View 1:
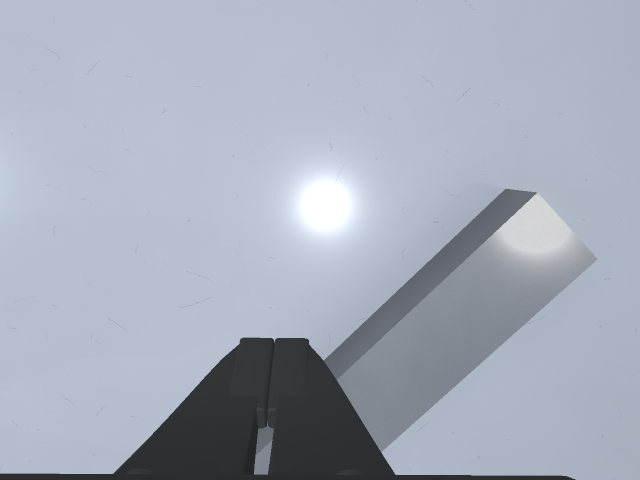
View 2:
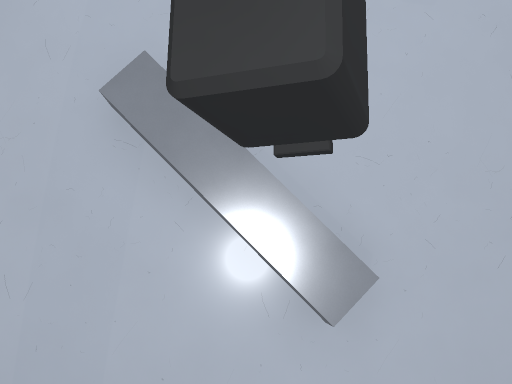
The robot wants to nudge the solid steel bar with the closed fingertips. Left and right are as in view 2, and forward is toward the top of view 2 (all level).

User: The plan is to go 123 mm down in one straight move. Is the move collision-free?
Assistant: No.
